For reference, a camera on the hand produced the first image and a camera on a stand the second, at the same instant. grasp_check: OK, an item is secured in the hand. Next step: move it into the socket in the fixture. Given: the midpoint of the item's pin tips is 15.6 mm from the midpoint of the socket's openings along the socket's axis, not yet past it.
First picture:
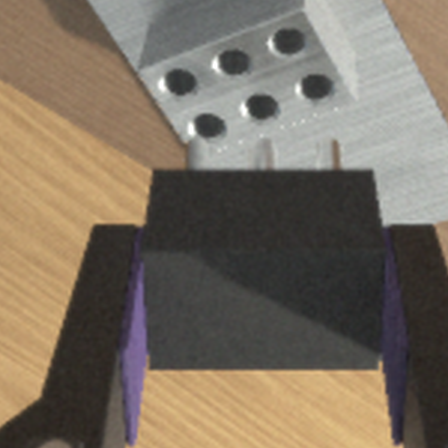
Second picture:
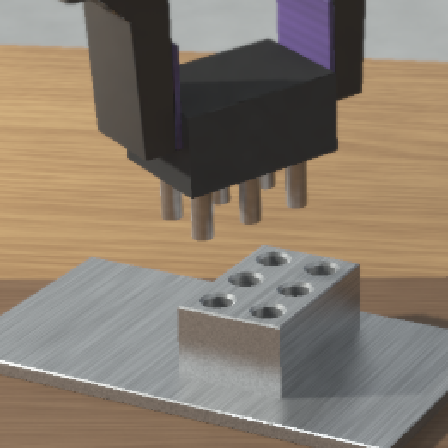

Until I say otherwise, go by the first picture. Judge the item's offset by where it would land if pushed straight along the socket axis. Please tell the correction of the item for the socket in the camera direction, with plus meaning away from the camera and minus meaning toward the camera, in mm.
-7.2 mm

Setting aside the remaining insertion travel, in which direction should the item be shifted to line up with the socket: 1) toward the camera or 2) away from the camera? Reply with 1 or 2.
1

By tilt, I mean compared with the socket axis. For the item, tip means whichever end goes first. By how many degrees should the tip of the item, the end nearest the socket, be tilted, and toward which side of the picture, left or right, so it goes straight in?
3° to the right

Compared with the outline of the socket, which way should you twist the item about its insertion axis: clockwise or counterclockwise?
Twist it counterclockwise.

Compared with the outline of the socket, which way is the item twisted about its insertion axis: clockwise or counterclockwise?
It's twisted clockwise.

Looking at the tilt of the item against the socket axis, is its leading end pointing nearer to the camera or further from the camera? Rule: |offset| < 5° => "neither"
neither

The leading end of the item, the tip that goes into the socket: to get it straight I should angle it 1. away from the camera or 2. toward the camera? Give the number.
2
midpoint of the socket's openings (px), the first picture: (247, 87)
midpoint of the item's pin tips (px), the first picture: (262, 174)
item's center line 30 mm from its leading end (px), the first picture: (263, 307)
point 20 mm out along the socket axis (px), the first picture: (239, 160)
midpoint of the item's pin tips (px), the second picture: (234, 209)
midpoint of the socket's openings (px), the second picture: (270, 284)
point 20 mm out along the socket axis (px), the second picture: (269, 196)
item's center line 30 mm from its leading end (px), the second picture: (230, 80)
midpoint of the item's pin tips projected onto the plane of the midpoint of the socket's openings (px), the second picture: (236, 277)
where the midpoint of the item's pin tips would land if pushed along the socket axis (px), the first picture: (266, 117)

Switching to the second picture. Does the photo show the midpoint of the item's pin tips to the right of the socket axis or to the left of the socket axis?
left

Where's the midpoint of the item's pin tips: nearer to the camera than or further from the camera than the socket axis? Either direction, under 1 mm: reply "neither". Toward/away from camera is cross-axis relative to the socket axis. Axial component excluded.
further

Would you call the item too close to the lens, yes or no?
No
